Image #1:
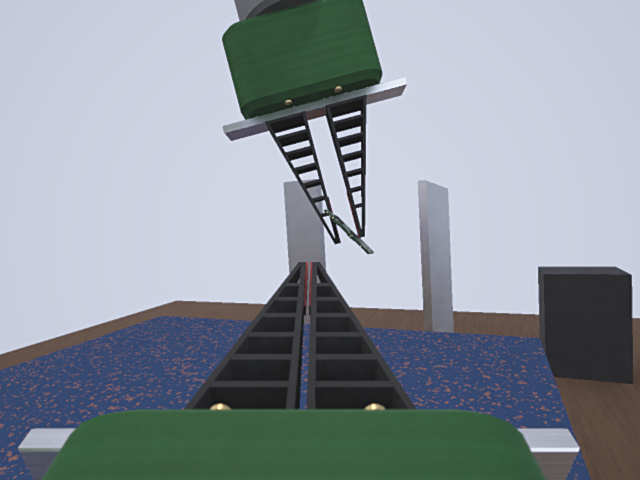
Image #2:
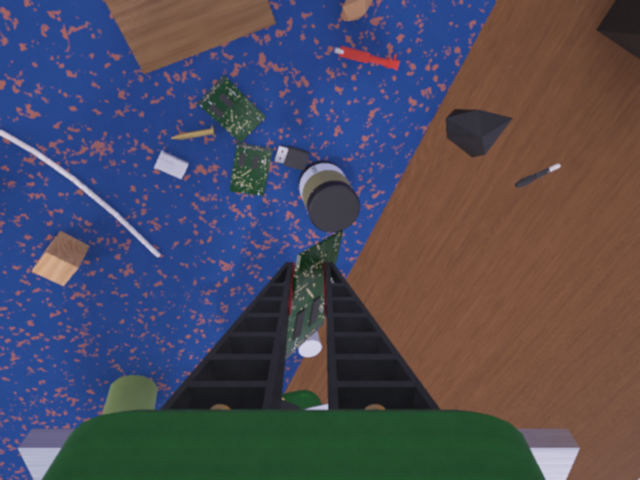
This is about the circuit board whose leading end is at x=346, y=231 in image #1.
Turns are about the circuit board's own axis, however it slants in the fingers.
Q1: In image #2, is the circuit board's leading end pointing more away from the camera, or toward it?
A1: away
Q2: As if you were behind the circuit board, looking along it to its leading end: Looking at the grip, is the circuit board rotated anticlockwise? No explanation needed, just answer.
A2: no
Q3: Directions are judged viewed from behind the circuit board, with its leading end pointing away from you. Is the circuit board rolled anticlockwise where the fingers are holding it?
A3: no
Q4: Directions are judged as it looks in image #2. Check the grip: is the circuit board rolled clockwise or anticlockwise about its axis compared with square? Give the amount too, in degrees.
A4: clockwise, 30°
